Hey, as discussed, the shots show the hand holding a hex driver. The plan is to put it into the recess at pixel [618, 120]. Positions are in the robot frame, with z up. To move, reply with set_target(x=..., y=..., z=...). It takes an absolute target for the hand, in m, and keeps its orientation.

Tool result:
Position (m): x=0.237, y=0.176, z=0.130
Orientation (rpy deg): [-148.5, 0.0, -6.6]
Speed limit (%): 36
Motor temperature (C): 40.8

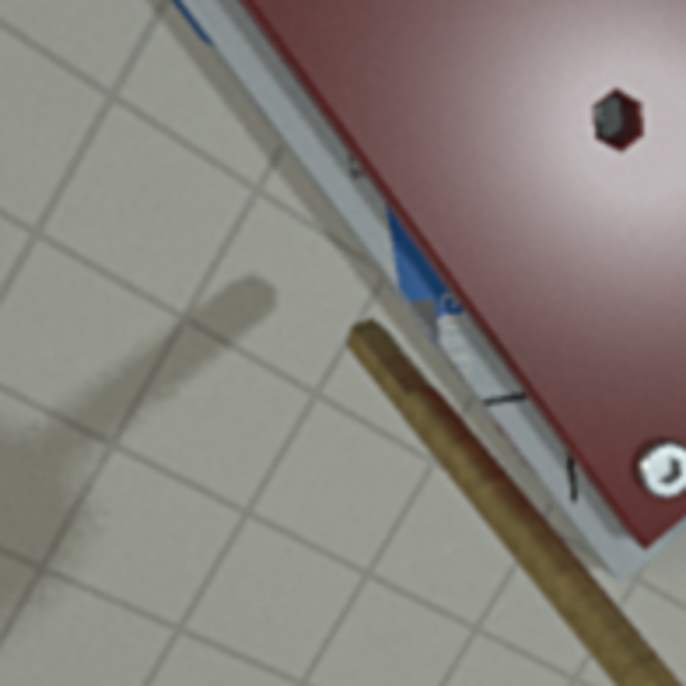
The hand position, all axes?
x=0.237, y=0.176, z=0.130
